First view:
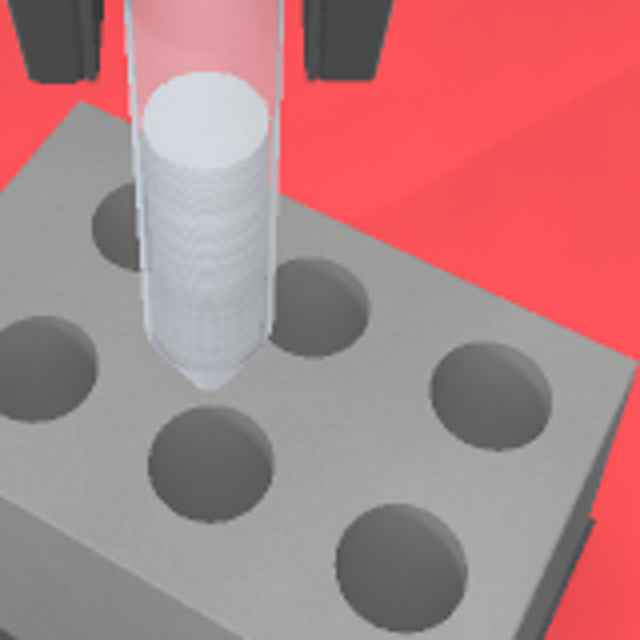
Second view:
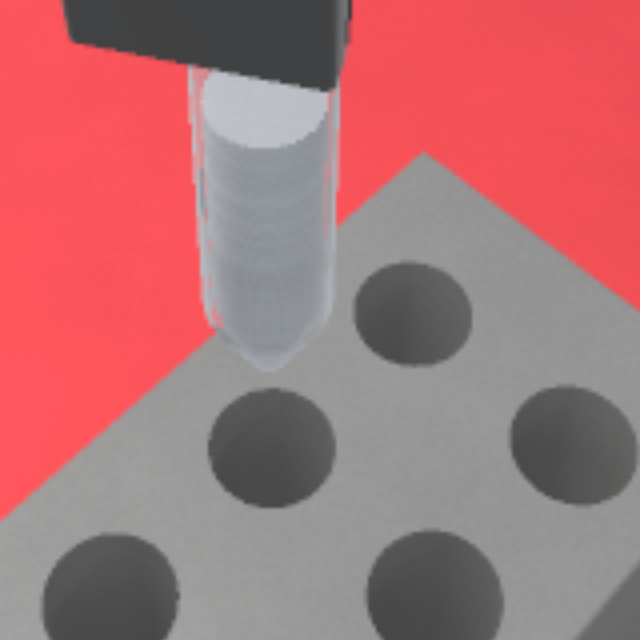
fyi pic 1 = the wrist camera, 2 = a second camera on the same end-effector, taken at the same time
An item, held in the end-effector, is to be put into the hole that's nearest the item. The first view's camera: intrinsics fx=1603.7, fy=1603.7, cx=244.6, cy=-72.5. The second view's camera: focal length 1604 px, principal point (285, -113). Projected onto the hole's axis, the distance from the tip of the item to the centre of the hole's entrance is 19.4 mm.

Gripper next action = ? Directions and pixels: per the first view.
It's lined up and straight, so slide it straight in.

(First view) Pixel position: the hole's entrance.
(211, 462)

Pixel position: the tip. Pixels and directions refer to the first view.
(209, 377)

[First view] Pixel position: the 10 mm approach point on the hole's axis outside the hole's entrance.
(210, 419)

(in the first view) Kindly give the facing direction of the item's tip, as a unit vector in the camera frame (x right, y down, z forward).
[-0.01, 0.72, 0.69]

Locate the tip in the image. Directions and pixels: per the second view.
(269, 358)

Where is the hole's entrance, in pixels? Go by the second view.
(272, 446)

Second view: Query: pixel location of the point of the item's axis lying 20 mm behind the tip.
(267, 251)

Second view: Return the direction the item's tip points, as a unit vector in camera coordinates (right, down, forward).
[0.00, 0.73, 0.68]

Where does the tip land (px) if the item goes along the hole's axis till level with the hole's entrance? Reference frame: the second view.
(270, 446)

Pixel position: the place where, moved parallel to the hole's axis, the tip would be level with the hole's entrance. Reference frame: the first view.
(211, 464)

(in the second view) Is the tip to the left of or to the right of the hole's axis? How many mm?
0 mm
